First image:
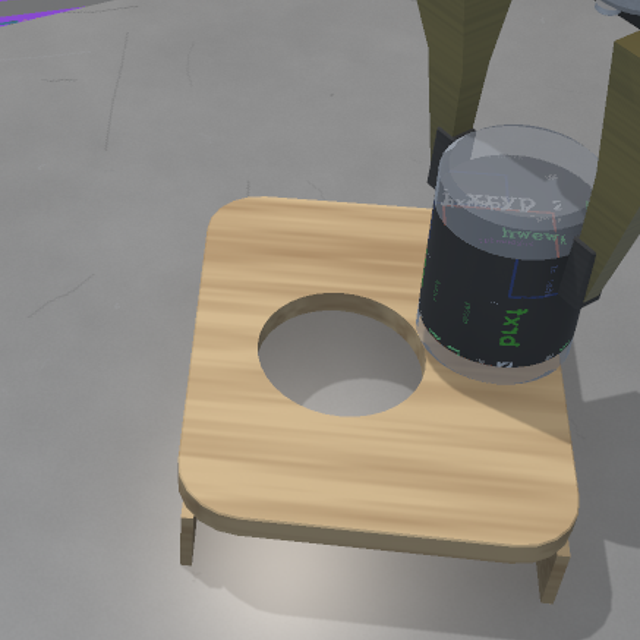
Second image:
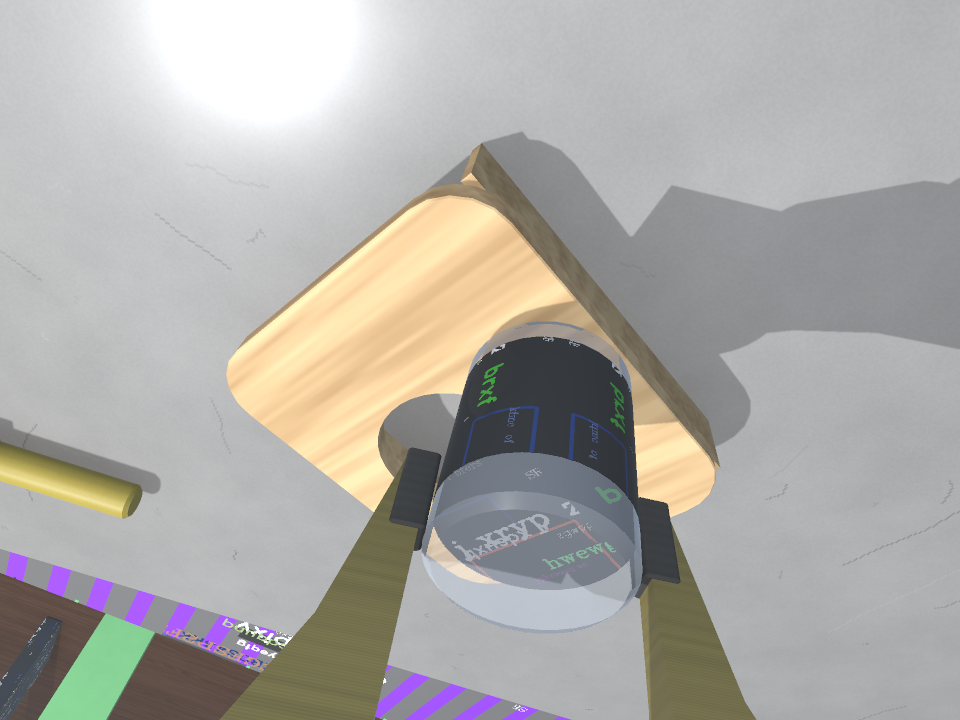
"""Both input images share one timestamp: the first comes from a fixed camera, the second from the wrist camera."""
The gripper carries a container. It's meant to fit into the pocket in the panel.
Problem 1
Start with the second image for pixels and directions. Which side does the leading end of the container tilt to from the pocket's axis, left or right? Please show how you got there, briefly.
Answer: Leading end at [548, 384]
50 mm back along its center line: [530, 557]
If it were straight, that would be at [540, 559]
The difference has a component of 10.3 px left
At about 5.61 px/mm, that's 10.3 / 5.61 = 1.8 mm
Its tail end leans asin(1.8 / 50) = 2° that way, so its leading end points right
Final answer: Right
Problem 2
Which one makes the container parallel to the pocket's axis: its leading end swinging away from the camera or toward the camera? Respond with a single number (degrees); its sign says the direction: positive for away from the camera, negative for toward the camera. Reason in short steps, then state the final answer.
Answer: Leading end at [548, 384]
50 mm back along its center line: [530, 557]
If it were straight, that would be at [540, 559]
The difference has a component of 0.3 px toward the camera
At about 3.46 px/mm, that's 0.3 / 3.46 = 0.1 mm
Its tail end leans asin(0.1 / 50) = 0° that way
Final answer: 0
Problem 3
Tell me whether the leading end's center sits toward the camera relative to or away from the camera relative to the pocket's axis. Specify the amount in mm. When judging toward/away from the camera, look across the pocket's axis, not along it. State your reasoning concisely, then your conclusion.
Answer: The second image: leading end at [548, 384], pocket at [454, 453]
The first image: leading end at [491, 334], pocket at [341, 351]
Let g be the gap along the axis, d the offset away from the second image's camera, and s the offset to the right in the second image
s ≈ 21.7 mm
In the second image it looks -20.6 mm out along the axis: 0.72 g + 0.69 d - 0.06 s = -20.6
In the first image it looks 10.4 mm out along the axis: 0.68 g - 0.56 d - 0.47 s = 10.4
Solving: g = 3.9 mm, d = -32.0 mm
Final answer: Toward, 32.0 mm
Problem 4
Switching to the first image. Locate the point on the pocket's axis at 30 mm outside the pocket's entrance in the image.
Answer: [352, 269]
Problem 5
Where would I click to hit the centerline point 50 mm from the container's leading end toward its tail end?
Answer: [522, 183]
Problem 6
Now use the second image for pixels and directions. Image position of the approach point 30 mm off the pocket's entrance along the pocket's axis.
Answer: [435, 541]
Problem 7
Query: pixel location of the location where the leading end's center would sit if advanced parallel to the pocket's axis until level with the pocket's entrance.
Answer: [549, 374]
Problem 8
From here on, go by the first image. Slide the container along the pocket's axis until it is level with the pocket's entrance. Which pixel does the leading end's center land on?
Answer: [489, 344]
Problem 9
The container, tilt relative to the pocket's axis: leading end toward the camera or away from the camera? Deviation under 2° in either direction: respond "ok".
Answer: ok
